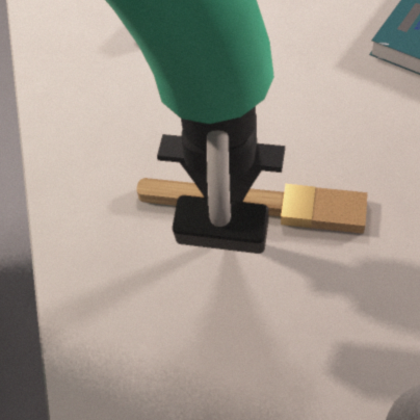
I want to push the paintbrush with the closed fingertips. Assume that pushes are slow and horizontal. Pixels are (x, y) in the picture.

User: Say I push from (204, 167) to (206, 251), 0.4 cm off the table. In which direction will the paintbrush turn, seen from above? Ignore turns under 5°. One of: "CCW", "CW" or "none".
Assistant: CCW
